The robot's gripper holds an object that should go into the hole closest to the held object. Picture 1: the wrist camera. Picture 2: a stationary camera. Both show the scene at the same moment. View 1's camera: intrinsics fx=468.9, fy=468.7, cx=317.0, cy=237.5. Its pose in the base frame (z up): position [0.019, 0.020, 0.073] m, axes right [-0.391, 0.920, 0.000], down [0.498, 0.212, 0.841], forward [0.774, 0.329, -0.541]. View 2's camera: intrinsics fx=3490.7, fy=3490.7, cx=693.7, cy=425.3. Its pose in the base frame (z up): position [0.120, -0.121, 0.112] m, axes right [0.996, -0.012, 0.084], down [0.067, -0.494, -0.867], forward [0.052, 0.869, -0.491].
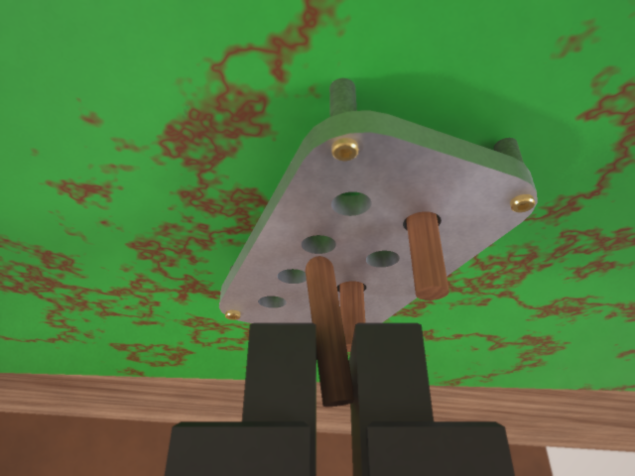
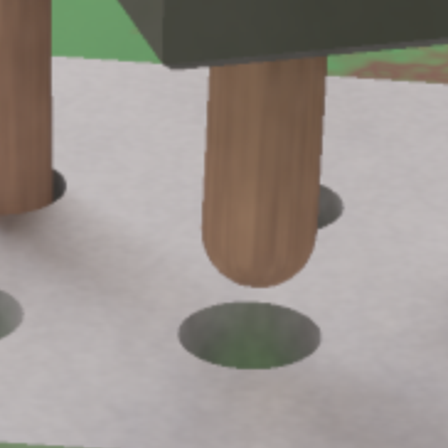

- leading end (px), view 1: x=317, y=257
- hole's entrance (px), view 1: x=318, y=244
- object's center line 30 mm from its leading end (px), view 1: x=337, y=391
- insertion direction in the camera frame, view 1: [0.00, -0.84, 0.54]
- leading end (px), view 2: x=256, y=284
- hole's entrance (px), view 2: x=249, y=334
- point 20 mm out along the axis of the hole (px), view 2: x=257, y=13
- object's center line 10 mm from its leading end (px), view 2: x=265, y=115
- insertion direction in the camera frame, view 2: [-0.08, 0.87, 0.49]
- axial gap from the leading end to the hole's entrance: 3.4 mm
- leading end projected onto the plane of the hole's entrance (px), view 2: x=254, y=336
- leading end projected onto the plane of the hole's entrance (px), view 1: x=317, y=245

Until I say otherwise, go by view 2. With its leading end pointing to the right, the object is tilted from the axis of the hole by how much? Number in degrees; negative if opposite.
-2

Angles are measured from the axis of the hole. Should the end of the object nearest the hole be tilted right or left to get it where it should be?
right

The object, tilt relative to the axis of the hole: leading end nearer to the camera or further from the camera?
nearer

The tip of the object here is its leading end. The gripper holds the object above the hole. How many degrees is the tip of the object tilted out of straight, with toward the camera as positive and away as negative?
+8°

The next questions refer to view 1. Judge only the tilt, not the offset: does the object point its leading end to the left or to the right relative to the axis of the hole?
left

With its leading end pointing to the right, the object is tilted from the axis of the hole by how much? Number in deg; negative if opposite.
-8

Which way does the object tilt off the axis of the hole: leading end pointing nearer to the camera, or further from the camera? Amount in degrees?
nearer, 4°

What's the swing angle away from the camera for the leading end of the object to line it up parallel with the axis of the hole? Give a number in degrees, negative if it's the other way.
4
